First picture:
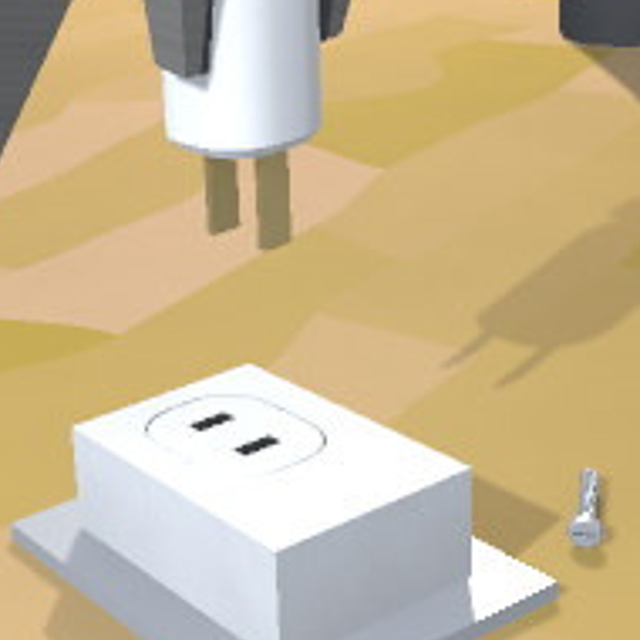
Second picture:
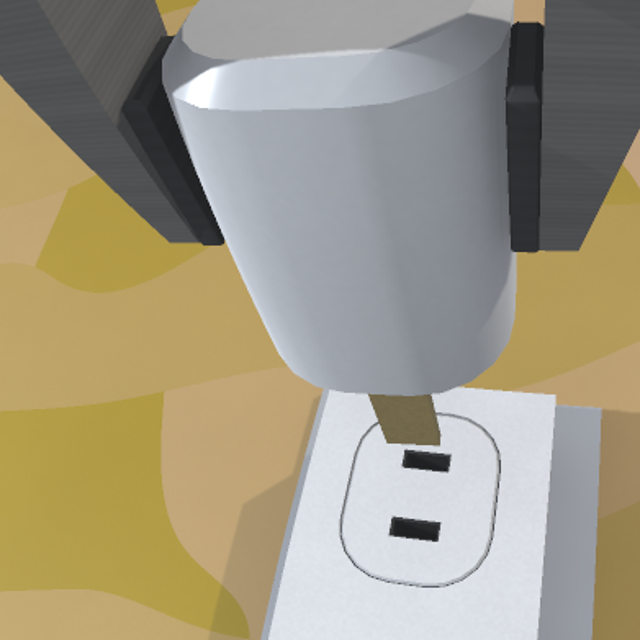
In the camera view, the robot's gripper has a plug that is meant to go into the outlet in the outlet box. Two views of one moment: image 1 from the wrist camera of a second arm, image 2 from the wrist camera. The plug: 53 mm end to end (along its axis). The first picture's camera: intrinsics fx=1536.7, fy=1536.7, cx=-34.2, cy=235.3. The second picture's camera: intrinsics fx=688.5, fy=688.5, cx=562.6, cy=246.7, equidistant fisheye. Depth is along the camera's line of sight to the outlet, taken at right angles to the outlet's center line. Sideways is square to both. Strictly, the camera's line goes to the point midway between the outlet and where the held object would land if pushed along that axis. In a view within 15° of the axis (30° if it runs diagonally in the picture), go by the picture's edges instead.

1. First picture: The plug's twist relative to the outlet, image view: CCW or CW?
CCW
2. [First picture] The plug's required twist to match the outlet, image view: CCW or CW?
CW
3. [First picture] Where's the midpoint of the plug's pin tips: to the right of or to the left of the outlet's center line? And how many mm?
4.4 mm right
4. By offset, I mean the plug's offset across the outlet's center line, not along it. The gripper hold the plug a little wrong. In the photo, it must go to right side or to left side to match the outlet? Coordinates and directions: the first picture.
Left side
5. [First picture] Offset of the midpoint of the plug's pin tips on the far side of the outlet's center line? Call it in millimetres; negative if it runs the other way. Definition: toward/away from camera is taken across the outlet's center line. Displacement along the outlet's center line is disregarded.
2.6
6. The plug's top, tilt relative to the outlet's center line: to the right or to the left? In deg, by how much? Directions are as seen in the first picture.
0°
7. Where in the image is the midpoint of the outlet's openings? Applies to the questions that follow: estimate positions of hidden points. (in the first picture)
[234, 433]
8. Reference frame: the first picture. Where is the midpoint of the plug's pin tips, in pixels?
[249, 238]
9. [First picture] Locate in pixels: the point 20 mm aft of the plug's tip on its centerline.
[243, 128]
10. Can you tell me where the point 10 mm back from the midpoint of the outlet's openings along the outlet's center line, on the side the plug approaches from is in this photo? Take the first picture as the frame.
[231, 382]
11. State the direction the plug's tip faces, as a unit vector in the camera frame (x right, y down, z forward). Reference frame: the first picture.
[0.10, 0.94, 0.32]
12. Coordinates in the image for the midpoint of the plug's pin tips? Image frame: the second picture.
[419, 394]
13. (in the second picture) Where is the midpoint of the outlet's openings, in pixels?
[420, 494]
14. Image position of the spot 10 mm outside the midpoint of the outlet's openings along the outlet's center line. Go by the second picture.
[411, 470]
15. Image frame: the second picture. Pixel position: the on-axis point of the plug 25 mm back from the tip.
[386, 259]
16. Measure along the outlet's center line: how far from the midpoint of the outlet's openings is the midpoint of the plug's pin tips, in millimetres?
36.1 mm
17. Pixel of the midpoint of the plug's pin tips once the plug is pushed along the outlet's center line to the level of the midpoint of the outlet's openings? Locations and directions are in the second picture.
[449, 501]
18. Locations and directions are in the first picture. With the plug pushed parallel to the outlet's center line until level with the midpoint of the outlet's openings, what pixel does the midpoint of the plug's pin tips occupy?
[258, 426]
